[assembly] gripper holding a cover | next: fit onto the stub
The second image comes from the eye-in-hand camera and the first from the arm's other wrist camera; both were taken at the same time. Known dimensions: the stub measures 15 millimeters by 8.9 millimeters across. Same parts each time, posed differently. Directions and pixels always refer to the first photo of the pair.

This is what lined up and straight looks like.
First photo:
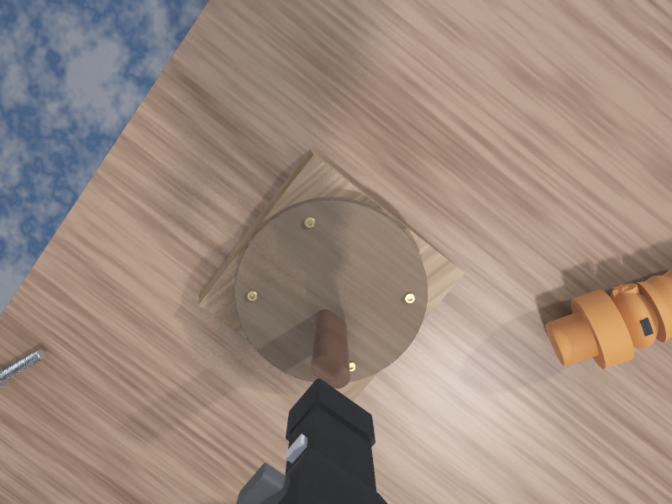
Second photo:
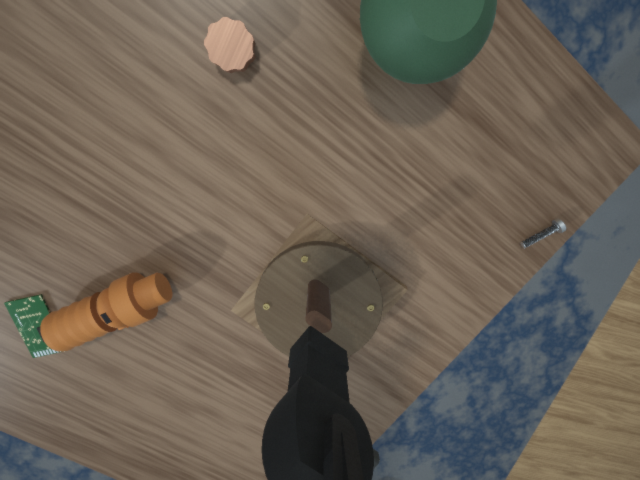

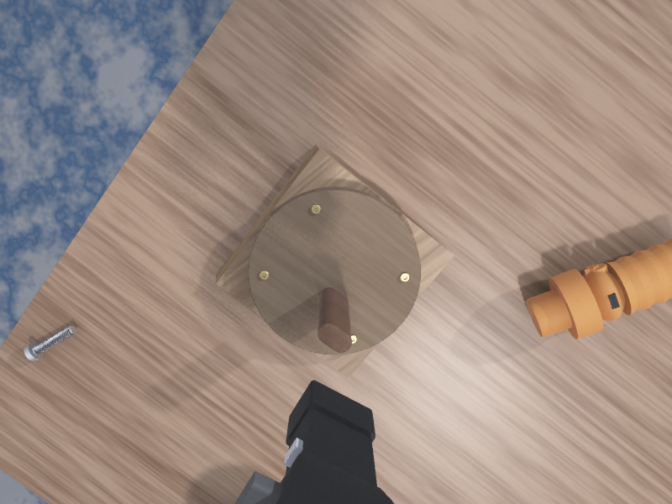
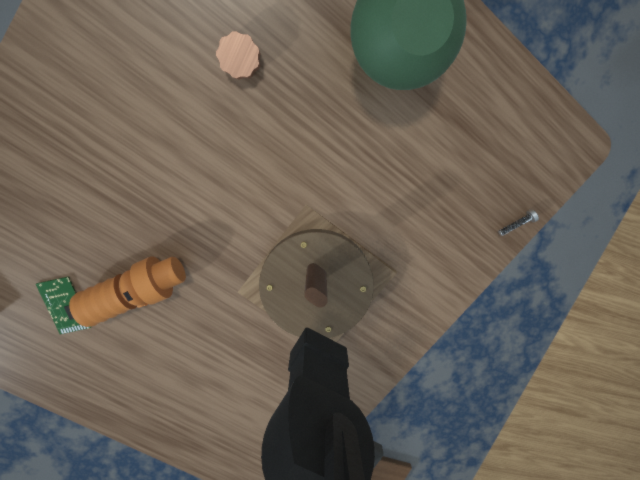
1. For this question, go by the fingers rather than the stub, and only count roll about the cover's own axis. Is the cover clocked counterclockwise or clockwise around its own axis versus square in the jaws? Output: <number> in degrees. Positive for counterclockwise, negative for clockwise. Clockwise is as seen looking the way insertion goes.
8
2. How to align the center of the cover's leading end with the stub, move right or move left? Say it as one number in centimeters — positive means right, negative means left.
0.17
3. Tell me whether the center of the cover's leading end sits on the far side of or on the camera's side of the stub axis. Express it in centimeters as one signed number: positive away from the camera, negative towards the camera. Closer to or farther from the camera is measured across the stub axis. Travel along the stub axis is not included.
-0.05
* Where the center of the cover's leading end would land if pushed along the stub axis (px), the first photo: [330, 337]
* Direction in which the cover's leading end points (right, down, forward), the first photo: [-0.01, -0.26, 0.97]

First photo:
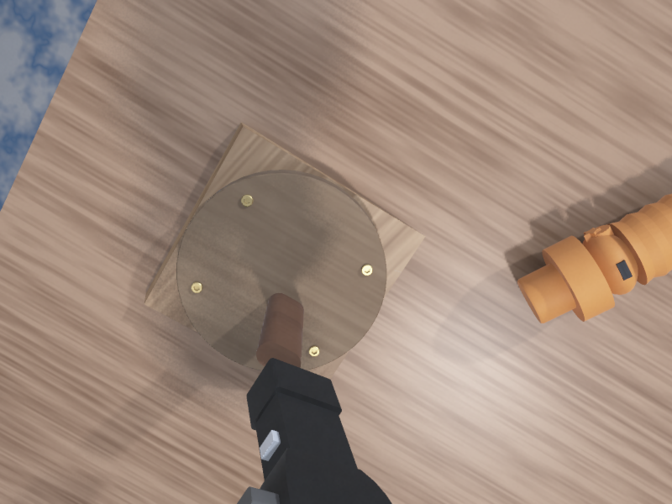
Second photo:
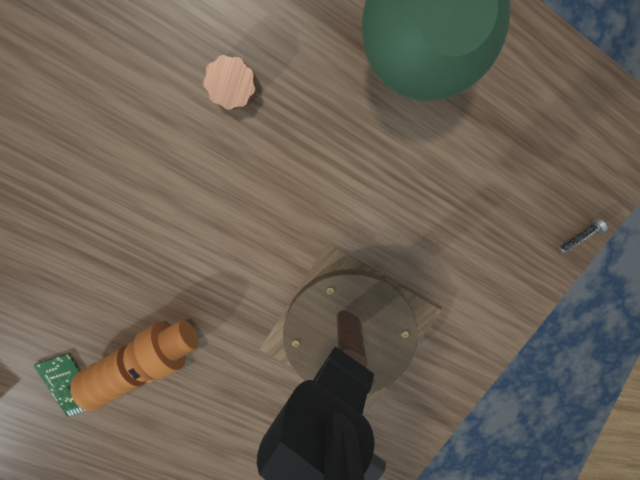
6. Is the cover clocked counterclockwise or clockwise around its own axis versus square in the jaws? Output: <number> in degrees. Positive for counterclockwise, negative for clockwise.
7
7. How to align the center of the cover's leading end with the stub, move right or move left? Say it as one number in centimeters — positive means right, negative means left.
-0.42
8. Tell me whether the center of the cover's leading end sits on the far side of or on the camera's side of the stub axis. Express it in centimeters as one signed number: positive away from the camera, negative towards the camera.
0.18
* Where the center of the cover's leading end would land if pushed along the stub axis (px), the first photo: [291, 365]
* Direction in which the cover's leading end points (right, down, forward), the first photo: [-0.23, -0.42, 0.88]

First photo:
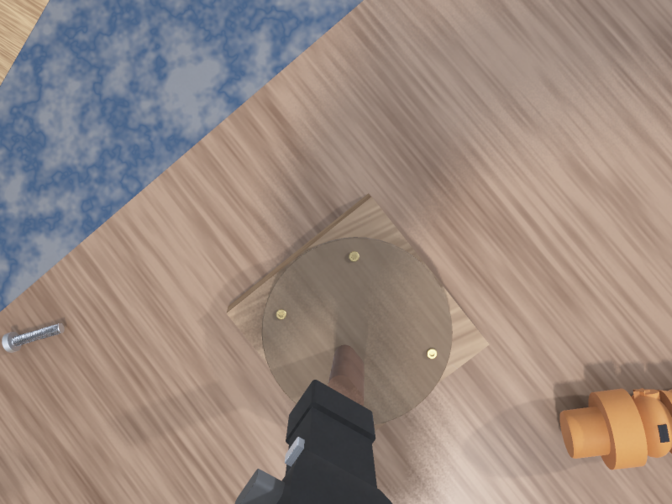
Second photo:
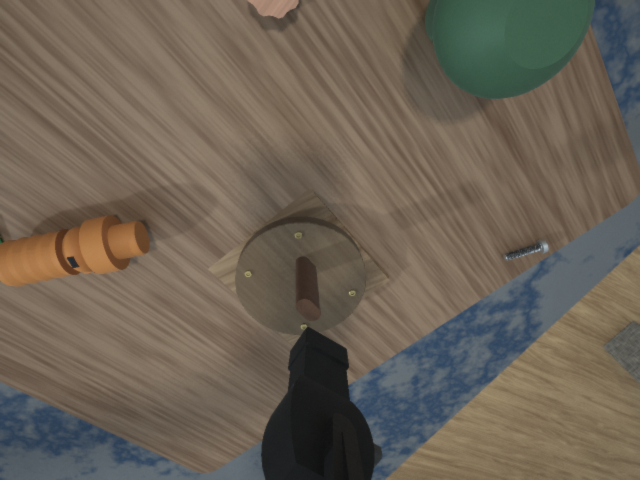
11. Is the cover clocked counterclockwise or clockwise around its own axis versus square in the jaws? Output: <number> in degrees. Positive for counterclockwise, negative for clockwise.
6
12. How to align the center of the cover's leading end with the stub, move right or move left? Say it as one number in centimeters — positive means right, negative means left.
0.40
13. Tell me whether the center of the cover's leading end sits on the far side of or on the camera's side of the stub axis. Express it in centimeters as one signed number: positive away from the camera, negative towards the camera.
-0.21
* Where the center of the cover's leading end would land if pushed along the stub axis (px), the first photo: [335, 387]
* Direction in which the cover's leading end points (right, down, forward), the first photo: [-0.01, -0.26, 0.97]

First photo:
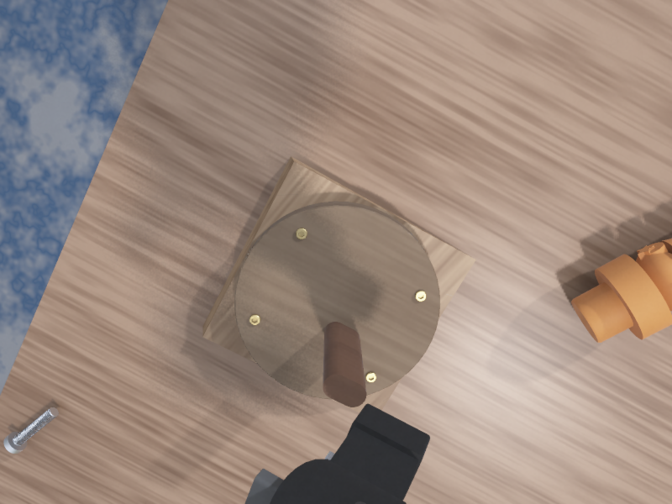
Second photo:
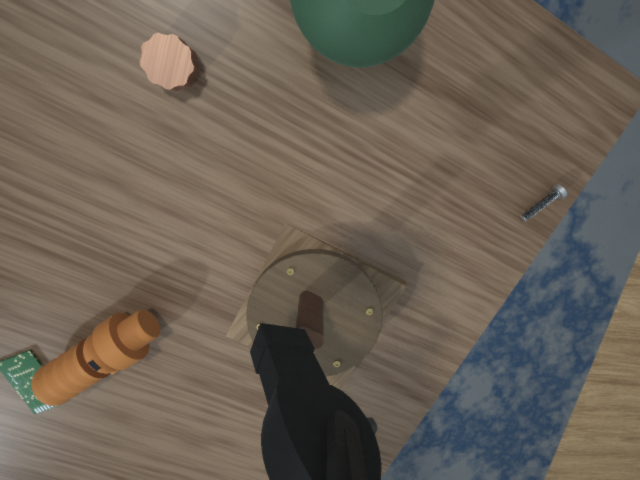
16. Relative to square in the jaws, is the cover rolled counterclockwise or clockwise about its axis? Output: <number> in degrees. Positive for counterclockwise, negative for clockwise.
17
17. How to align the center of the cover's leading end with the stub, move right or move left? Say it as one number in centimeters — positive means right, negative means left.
-1.21
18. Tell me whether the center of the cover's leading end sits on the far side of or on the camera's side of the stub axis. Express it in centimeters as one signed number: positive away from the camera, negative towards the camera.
0.90
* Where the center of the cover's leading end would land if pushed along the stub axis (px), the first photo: [384, 411]
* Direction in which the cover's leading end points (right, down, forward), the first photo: [0.31, -0.13, 0.94]
